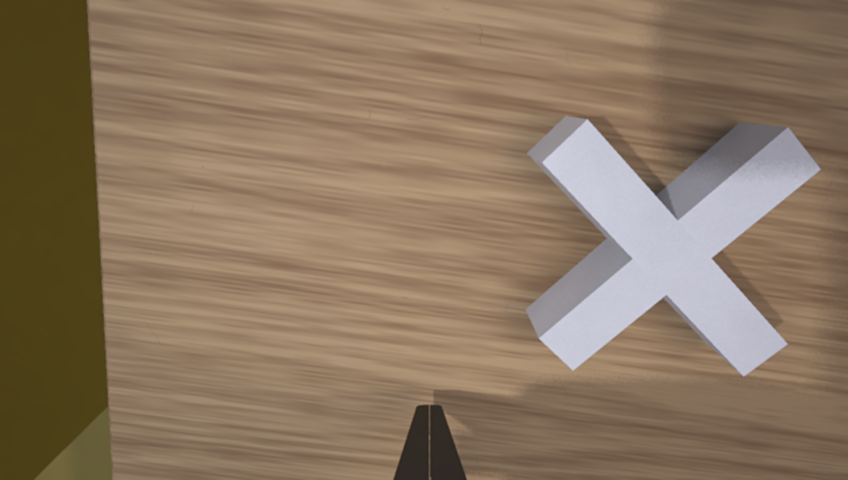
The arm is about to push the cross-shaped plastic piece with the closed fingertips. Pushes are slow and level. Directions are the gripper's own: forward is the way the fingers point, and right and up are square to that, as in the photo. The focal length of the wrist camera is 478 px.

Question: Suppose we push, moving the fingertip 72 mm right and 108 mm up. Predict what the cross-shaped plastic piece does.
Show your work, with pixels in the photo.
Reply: The push goes from (429, 410) to (659, 109).
In the photo, it goes mostly up.
The center of mass is at (655, 247).
The push's line passes left of the center of mass.
Pushing up, left of the center of mass, turns it clockwise.
Answer: It slides, and turns clockwise by about 40° (seen from above).

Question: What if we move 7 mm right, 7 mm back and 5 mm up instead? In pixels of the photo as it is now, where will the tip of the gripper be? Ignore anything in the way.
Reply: (447, 410)

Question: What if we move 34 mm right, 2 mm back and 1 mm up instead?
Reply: (522, 412)

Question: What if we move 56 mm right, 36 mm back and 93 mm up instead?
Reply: (656, 179)
